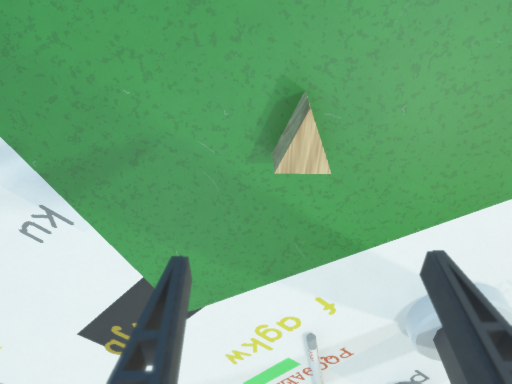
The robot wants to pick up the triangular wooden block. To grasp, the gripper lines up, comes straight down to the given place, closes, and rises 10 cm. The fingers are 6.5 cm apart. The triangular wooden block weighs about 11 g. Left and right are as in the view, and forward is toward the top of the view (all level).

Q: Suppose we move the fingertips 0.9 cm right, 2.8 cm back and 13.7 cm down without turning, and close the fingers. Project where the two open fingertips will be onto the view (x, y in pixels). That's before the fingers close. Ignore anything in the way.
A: (236, 127) and (346, 125)

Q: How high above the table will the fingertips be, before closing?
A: 1.0 cm

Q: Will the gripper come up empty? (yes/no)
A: no

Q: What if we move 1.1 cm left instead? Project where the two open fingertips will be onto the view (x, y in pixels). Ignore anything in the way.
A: (151, 268) and (384, 262)

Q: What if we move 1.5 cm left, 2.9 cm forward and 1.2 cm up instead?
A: (101, 217) and (405, 210)

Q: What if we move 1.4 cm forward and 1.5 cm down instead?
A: (191, 196) and (416, 191)

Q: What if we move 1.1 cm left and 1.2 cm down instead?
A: (159, 237) and (373, 232)

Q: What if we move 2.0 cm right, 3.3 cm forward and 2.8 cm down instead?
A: (259, 115) and (484, 110)

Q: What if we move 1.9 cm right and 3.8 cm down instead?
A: (255, 186) and (437, 182)
